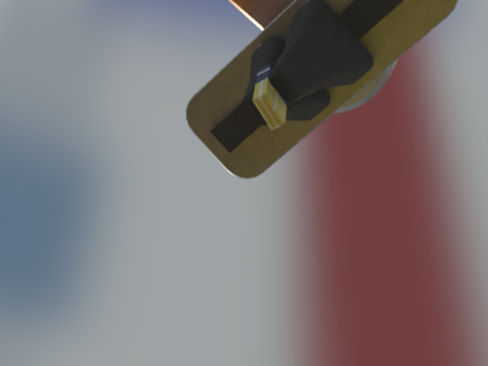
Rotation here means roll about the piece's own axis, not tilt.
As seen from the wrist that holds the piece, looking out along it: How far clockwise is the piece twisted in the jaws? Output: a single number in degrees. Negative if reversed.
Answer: -14

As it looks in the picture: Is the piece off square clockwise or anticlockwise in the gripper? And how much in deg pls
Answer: 14 deg clockwise

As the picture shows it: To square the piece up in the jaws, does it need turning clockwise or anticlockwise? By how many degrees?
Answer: 14 deg anticlockwise

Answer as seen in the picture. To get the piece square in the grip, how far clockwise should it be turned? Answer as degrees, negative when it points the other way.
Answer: -14
